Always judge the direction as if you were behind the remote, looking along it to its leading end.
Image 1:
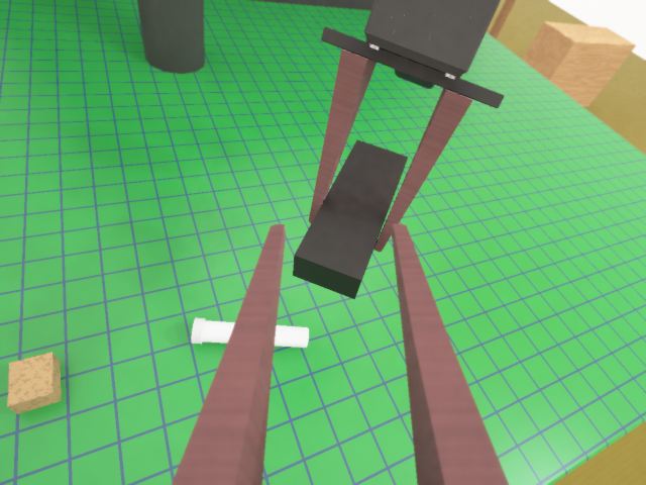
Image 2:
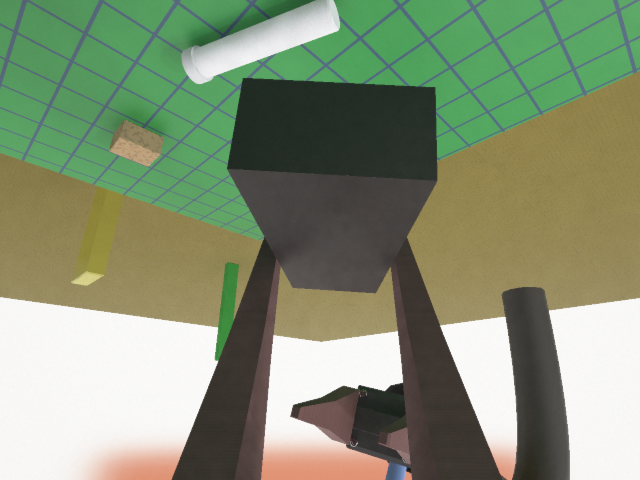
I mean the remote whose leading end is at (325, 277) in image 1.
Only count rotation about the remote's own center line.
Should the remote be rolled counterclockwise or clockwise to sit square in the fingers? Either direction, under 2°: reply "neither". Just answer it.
Counterclockwise

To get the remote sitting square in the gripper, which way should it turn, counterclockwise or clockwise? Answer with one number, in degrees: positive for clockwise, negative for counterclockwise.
-4
